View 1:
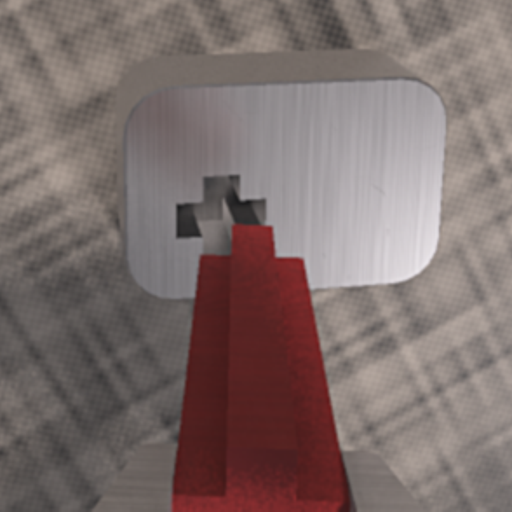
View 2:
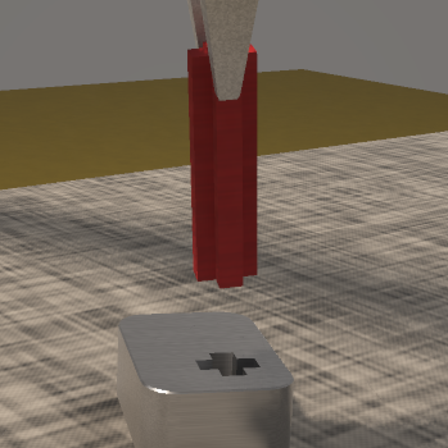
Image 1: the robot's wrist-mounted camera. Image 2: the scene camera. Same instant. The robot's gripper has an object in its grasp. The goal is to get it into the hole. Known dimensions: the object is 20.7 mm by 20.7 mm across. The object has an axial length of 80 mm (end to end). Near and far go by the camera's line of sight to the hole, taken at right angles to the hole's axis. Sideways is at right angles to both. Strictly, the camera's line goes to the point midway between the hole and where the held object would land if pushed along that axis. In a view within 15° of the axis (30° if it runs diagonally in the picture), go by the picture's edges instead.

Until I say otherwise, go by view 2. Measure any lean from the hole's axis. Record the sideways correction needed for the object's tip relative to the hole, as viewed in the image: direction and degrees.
Left, 3°
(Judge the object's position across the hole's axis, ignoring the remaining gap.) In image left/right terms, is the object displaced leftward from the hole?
Yes
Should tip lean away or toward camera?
toward
